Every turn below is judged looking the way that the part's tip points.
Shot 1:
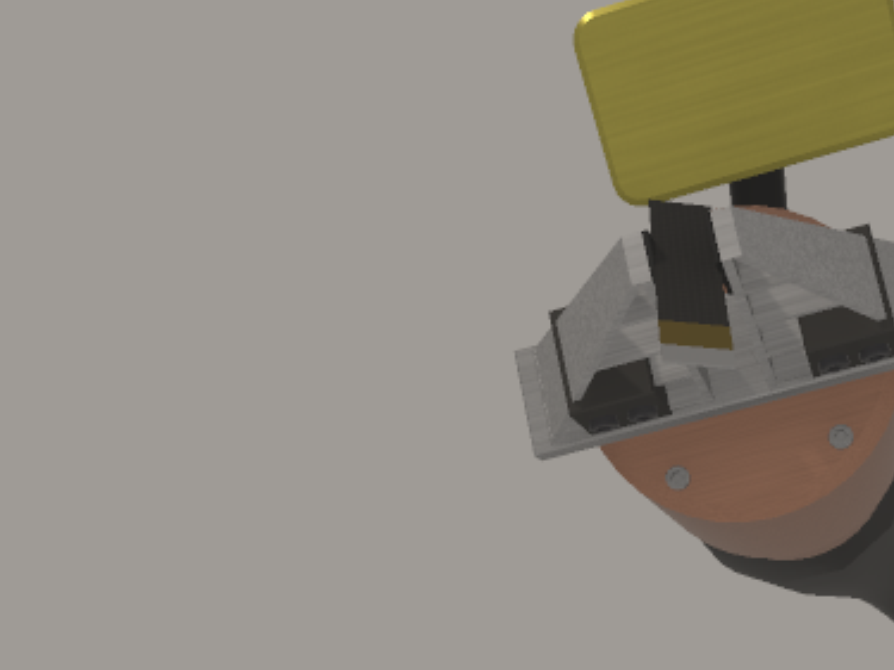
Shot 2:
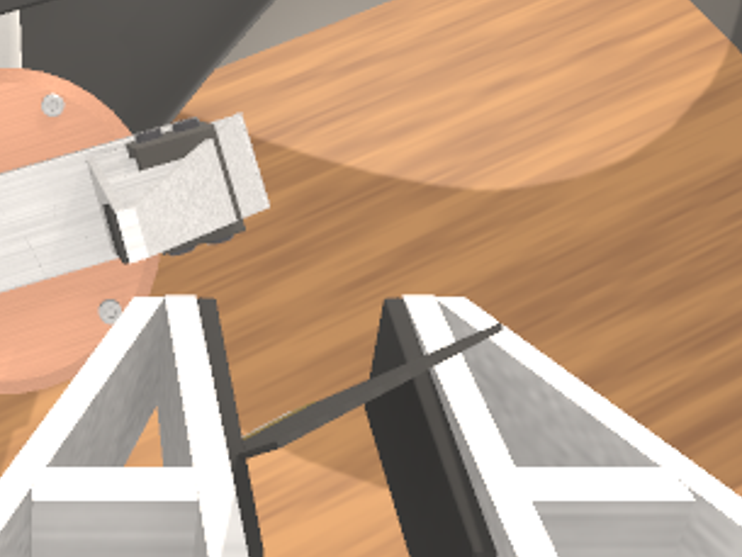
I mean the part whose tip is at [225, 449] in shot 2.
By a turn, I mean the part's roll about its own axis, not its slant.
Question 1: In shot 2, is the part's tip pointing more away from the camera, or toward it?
Away
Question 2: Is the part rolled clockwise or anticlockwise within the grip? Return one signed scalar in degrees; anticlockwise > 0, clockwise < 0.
25
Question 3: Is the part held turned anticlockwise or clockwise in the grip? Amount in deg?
25° anticlockwise
